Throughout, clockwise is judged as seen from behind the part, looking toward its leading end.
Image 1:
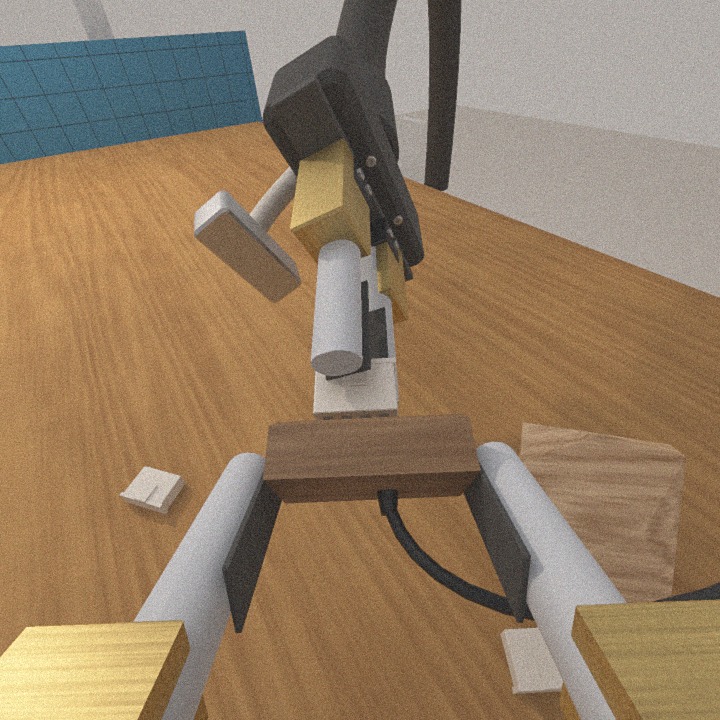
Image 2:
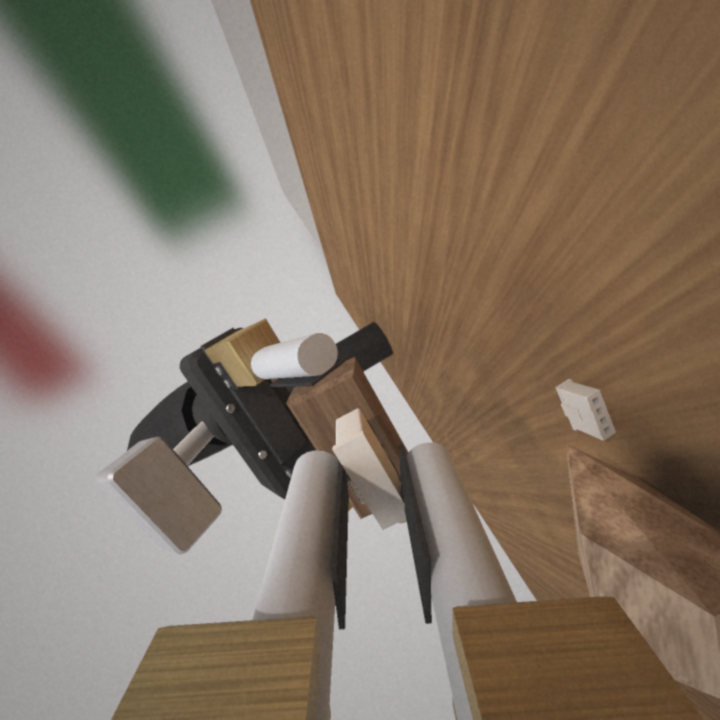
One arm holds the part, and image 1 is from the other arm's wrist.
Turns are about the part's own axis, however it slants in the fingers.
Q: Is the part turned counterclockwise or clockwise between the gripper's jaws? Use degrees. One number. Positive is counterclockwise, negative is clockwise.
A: +24
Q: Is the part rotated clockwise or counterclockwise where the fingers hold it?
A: Counterclockwise
